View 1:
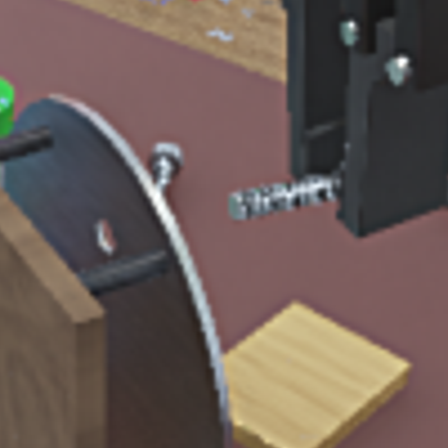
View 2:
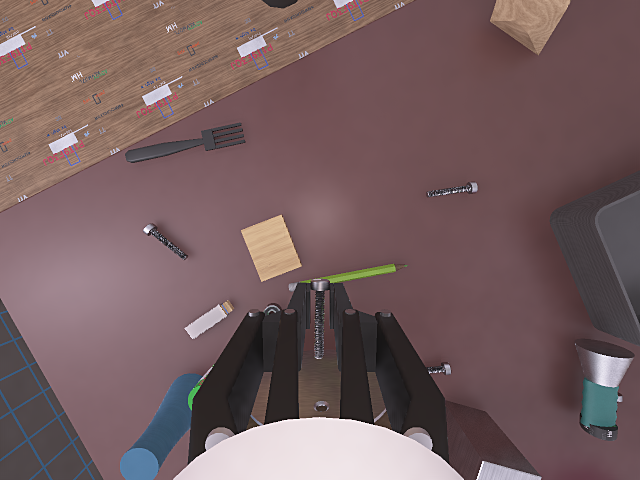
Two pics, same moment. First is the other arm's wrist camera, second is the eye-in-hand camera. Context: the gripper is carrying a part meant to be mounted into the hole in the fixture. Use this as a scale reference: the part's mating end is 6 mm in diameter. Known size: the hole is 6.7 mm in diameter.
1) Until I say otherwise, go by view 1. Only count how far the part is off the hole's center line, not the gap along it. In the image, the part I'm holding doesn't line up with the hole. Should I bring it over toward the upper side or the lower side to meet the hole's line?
upper

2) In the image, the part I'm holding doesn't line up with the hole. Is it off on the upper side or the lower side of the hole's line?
lower

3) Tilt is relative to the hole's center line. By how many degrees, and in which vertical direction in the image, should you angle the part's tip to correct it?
5° down

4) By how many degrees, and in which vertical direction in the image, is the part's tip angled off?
5° up

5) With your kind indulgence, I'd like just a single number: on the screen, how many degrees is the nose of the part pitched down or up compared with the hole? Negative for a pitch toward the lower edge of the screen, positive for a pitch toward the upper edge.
+5°

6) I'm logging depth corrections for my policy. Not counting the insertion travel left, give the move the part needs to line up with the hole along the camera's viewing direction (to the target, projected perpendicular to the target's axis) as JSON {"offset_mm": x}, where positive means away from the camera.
{"offset_mm": -2.5}

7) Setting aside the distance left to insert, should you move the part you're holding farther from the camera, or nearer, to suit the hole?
Nearer
